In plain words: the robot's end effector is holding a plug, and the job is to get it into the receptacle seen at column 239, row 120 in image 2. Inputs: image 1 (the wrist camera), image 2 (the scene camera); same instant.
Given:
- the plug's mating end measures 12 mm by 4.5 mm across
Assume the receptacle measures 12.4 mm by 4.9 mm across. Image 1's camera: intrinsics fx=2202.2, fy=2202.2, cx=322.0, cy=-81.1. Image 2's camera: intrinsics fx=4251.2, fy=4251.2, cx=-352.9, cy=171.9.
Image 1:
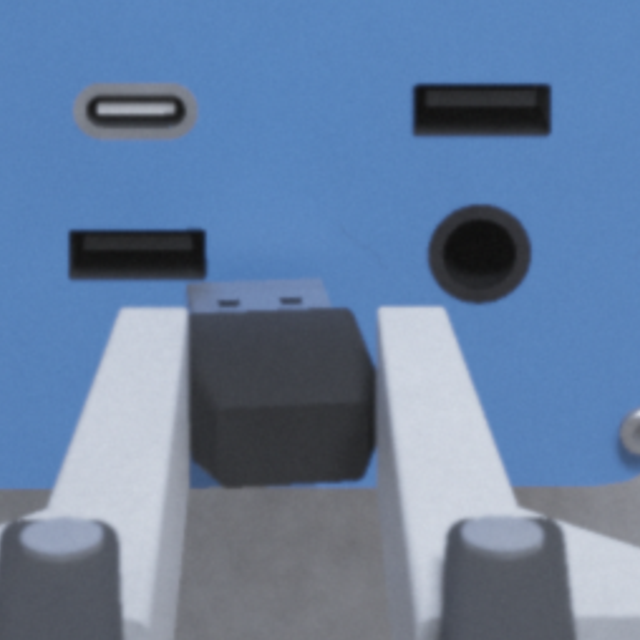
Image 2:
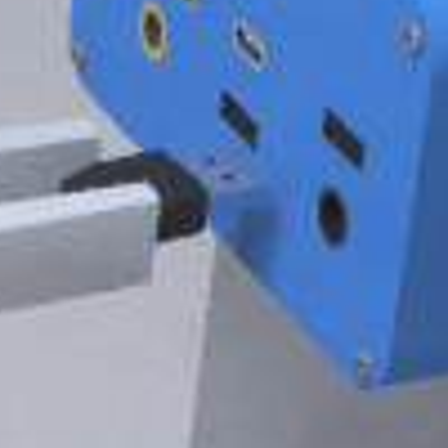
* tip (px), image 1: x=253, y=304
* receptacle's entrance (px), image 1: x=137, y=255
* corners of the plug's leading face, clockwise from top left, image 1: x=185, y=282, x=321, y=277, x=321, y=326, x=185, y=331
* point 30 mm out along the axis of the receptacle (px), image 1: x=111, y=383
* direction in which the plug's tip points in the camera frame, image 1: [-0.12, -0.17, 0.98]
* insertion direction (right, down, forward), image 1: [-0.02, -0.17, 0.98]
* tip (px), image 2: x=249, y=175
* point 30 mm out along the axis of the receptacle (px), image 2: x=62, y=146
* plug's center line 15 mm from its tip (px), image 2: x=166, y=194
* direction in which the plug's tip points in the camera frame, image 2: [0.90, -0.19, 0.40]
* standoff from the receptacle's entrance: 3.1 mm
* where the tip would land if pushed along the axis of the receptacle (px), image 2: x=267, y=172
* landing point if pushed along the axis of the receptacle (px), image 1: x=254, y=292
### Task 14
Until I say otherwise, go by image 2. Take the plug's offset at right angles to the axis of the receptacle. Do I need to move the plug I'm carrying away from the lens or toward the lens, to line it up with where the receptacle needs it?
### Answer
I need to move it away from the lens.
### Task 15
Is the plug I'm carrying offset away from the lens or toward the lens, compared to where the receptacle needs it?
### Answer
It's offset toward the lens.
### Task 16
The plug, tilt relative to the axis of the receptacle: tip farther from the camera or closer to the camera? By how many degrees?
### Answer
farther, 5°
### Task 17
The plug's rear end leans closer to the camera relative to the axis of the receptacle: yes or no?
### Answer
yes
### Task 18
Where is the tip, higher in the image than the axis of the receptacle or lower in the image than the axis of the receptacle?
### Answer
lower
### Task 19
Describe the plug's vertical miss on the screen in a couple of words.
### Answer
Too far down
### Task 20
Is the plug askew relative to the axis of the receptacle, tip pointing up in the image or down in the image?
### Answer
up
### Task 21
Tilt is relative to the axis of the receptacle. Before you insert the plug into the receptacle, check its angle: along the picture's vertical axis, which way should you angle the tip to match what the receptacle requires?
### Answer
Down
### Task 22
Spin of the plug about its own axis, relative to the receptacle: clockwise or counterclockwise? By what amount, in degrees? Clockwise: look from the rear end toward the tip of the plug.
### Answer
0°
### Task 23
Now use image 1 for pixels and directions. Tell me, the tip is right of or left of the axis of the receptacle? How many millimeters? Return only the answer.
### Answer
right, 10.7 mm
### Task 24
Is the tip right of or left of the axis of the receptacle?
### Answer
right
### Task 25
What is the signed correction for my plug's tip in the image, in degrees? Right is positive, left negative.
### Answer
6°
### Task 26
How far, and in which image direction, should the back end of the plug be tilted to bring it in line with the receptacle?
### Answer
6° to the left
